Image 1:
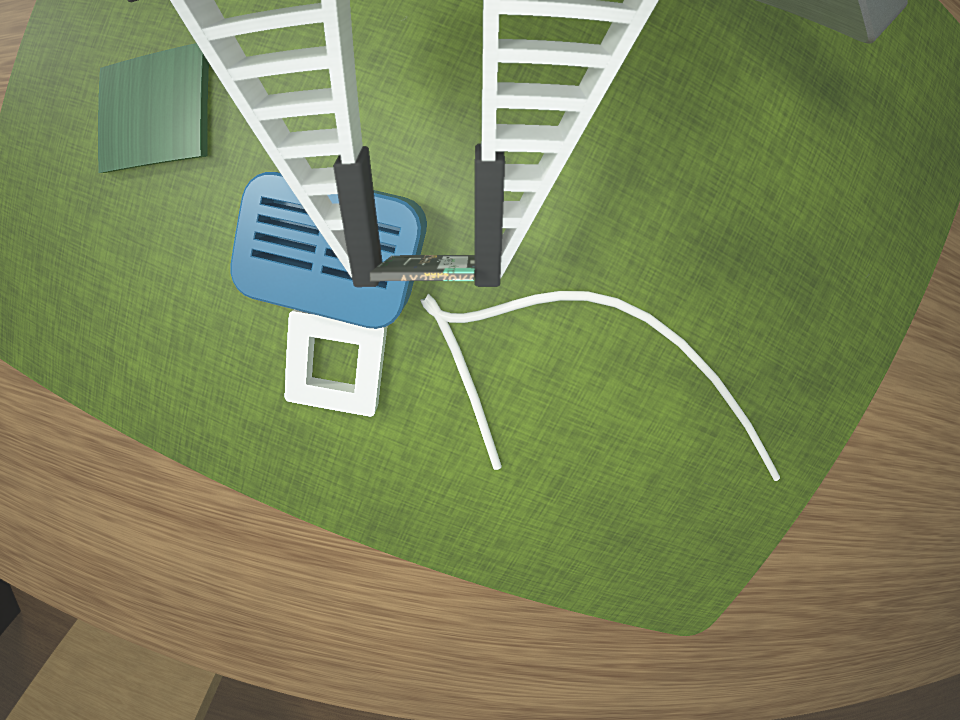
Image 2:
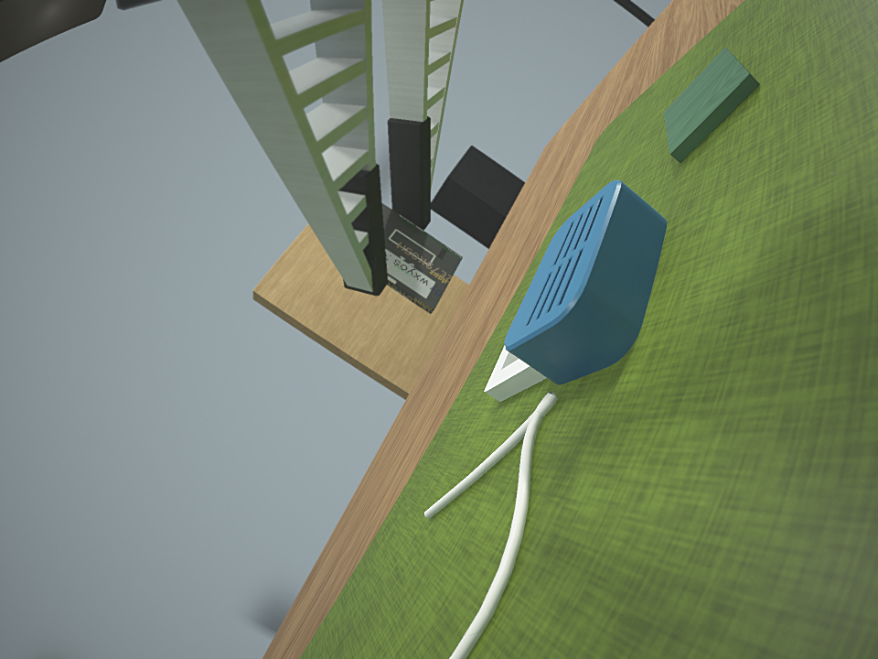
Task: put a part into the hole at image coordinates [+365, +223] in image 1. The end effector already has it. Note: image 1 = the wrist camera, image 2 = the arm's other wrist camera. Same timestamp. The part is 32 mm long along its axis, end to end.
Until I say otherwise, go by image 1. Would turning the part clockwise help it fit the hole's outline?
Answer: Yes.
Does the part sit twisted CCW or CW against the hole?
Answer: It sits twisted 15° CCW.
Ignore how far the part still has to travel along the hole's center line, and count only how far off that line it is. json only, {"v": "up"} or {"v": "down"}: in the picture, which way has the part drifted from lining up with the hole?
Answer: {"v": "down"}
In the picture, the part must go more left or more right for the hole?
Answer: More left
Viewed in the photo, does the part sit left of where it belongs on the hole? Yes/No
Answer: No
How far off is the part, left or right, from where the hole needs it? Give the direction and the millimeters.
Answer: 26 mm right
